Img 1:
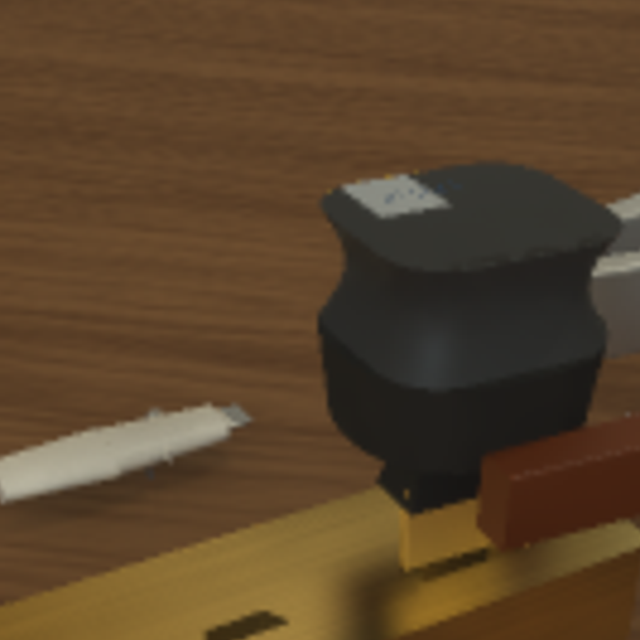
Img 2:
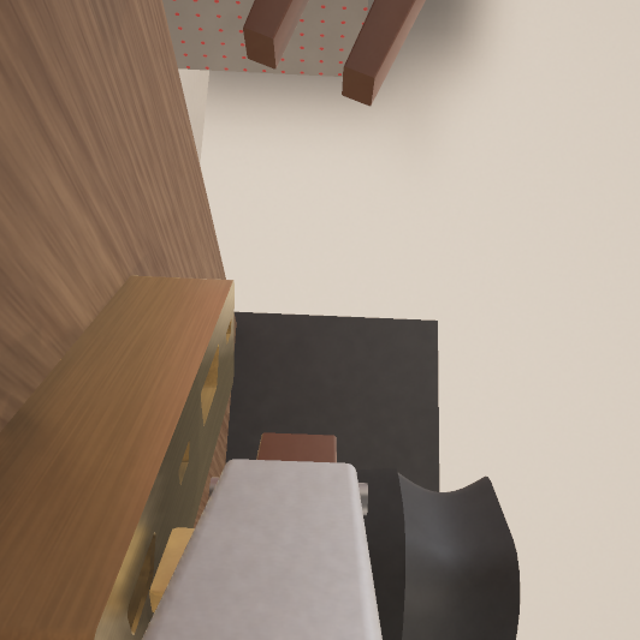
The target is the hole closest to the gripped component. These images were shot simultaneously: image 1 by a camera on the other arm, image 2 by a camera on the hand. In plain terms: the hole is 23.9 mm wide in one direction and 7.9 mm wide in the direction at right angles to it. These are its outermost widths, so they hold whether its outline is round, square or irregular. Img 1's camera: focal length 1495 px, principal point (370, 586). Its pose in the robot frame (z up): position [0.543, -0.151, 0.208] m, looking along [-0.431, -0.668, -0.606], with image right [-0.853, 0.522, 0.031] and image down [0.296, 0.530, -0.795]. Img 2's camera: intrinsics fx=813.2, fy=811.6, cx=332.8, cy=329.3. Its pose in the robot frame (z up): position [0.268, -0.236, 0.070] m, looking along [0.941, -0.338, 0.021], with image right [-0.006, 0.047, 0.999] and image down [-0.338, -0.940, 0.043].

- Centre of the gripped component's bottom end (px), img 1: (447, 545)
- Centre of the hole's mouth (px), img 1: (464, 550)
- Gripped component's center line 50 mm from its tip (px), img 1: (464, 302)
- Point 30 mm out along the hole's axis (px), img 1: (476, 416)
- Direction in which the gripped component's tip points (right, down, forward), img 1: [-0.03, 0.81, 0.58]
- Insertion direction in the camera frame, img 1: [-0.03, 0.79, 0.61]
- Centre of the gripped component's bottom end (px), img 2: (161, 572)
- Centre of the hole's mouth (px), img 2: (143, 586)
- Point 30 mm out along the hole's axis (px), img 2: (296, 591)
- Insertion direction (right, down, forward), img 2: [-1.00, -0.04, -0.02]
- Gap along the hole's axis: 2.8 mm
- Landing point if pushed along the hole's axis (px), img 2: (147, 572)
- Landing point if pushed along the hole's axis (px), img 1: (446, 557)

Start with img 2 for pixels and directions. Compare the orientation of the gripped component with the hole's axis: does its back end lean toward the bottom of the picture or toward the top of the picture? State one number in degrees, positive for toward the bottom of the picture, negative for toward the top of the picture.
1.8

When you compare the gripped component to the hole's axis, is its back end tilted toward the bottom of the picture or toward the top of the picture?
Down

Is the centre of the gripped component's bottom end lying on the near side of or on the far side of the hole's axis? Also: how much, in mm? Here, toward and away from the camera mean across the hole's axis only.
Far side, 3.4 mm

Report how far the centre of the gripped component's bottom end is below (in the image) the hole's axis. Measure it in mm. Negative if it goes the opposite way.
-2.6

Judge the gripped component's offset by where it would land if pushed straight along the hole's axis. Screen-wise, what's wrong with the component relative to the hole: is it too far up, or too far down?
It's too far up on the screen.

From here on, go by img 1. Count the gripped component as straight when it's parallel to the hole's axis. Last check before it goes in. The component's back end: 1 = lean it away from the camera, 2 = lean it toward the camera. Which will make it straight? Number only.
2

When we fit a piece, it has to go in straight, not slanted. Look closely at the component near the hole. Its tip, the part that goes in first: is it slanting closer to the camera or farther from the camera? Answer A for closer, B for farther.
A

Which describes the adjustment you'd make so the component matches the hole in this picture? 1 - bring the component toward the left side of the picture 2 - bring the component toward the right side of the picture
2
